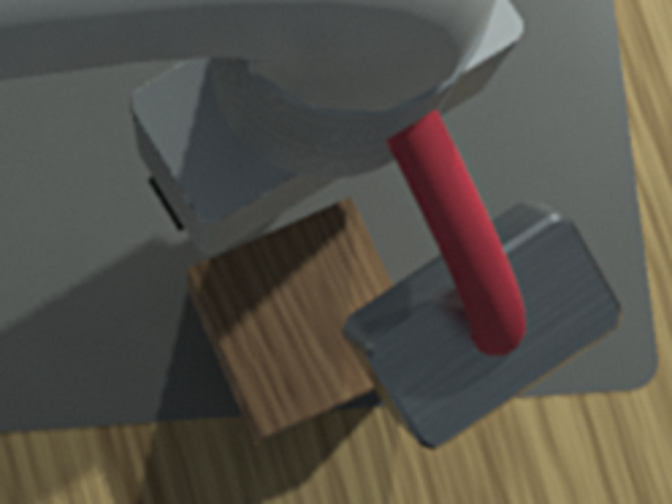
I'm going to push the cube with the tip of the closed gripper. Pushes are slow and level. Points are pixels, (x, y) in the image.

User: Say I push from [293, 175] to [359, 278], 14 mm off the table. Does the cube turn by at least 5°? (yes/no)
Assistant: yes
